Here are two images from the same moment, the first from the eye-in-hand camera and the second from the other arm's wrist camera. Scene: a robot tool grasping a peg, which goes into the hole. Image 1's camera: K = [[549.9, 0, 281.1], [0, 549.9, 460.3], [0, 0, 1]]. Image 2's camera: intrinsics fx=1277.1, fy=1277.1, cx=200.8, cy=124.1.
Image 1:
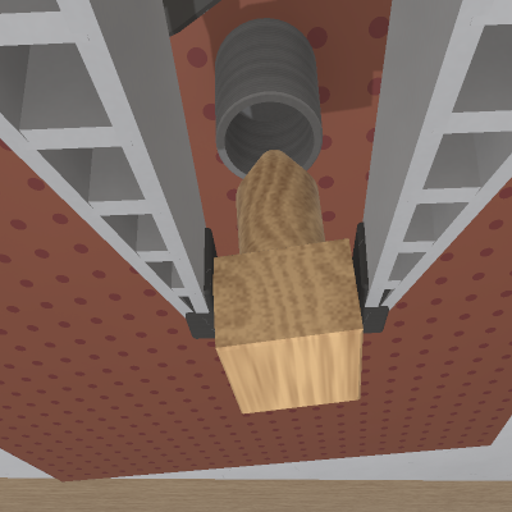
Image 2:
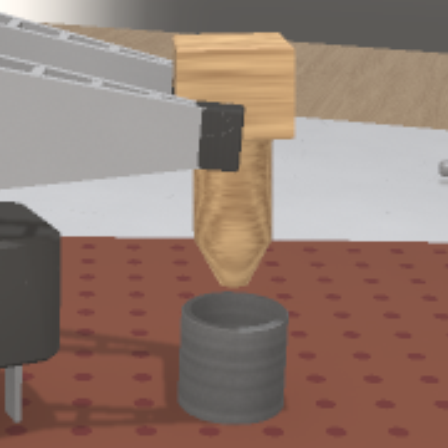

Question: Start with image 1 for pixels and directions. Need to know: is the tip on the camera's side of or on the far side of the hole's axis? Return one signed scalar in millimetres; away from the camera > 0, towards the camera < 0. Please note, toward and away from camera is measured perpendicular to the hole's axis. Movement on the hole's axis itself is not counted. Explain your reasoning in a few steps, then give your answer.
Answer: Image 1: tip at (273, 162), hole at (269, 143)
Image 2: tip at (233, 282), hole at (235, 309)
Let g be the gap along the axis, d the offset away from image 1's camera, and s the offset to the right in image 1
s ≈ 0.7 mm
In image 1 it looks 3.8 mm out along the axis: 0.66 g + 0.75 d = 3.8
In image 2 it looks 6.1 mm out along the axis: 0.93 g + 0.01 d + 0.36 s = 6.1
Solving: g = 6.3 mm, d = -0.5 mm
So: -0.5
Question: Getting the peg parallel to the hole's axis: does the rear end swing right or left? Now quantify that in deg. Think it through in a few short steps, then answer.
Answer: Tip at (273, 162)
50 mm back along its center line: (292, 352)
If it were straight, that would be at (284, 361)
The difference has a component of 8.3 px right
At about 5.17 px/mm, that's 8.3 / 5.17 = 1.6 mm
Its rear end leans asin(1.6 / 50) = 2° that way, so its tip points left
So: left, 2°
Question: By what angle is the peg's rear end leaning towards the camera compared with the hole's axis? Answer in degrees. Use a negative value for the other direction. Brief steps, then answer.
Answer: If it were straight, the peg would be seen about 43° from end-on
It's seen about 40° from end-on
Its rear end leans 43 - 40 = 3° towards the camera, so its tip points away from the camera
So: 3
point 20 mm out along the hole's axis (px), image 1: (273, 214)
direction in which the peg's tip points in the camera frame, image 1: [-0.08, -0.93, 0.37]
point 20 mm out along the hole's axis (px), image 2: (239, 226)
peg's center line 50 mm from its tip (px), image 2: (231, 65)
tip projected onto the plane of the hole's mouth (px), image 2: (232, 308)
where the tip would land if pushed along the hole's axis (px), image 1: (272, 141)
